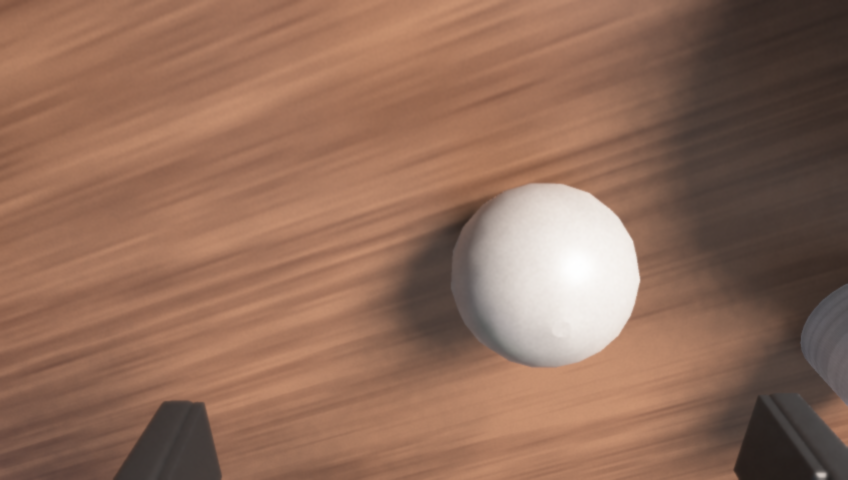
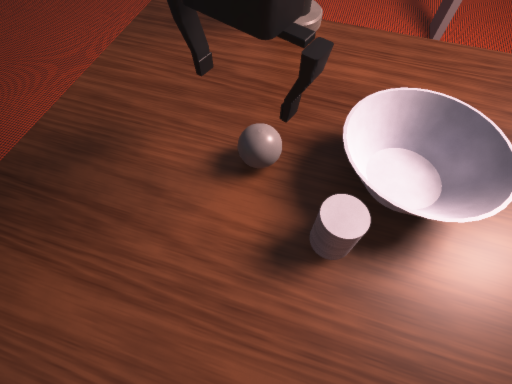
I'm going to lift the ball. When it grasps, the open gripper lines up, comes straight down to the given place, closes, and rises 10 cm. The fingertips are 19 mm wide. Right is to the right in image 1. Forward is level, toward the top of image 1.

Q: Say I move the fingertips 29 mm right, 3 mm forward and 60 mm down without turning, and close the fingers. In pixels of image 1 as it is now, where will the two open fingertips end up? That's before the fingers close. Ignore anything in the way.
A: (391, 259) and (746, 255)

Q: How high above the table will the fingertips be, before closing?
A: 26 mm

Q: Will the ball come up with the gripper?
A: Yes

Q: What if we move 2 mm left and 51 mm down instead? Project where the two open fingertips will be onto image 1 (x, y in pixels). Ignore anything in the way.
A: (265, 286) and (637, 281)

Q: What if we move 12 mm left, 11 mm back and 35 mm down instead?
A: (216, 362) and (610, 357)

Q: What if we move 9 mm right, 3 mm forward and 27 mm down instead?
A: (293, 331) and (730, 326)

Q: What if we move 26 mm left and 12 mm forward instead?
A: (47, 389) and (607, 382)

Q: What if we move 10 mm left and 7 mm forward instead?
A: (151, 409) and (698, 402)
